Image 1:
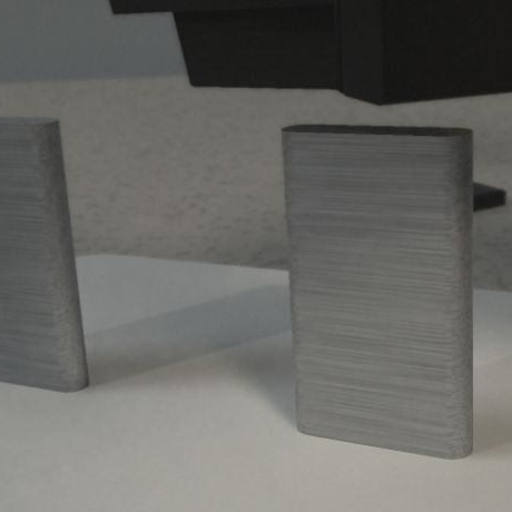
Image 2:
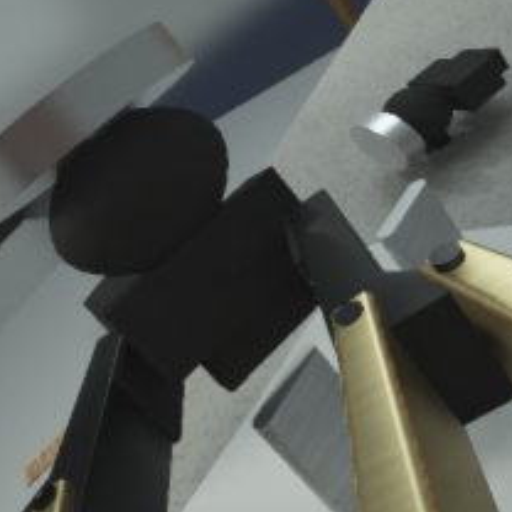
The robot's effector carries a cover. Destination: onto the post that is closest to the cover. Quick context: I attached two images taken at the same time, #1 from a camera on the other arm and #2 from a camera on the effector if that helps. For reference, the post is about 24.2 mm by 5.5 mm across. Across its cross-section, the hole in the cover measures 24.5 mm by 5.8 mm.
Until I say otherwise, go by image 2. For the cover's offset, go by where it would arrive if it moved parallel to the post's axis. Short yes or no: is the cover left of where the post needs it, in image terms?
No
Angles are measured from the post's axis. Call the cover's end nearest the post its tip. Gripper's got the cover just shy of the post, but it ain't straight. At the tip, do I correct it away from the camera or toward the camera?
Away
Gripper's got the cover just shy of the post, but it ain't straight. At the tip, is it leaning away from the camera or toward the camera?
Toward
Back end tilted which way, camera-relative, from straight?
Away from the camera.
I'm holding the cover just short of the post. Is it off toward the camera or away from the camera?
It's off away from the camera.
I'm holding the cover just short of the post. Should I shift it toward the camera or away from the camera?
I should shift it toward the camera.
